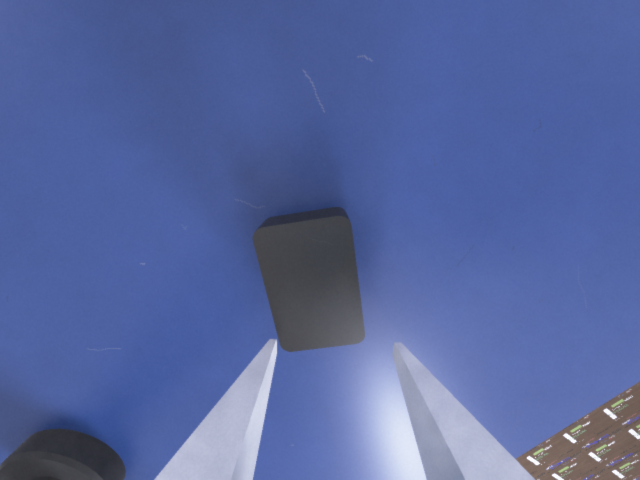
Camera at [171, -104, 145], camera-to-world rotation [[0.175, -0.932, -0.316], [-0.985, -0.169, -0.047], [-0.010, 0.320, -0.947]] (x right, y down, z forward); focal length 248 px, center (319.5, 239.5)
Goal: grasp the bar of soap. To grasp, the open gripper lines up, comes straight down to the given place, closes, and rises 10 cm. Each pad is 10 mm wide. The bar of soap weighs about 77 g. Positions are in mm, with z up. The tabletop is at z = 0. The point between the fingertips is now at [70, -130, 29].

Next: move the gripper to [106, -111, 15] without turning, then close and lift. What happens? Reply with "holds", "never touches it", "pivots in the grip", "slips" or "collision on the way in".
holds

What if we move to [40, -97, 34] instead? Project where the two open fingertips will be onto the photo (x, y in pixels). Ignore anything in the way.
[214, 382] and [327, 385]
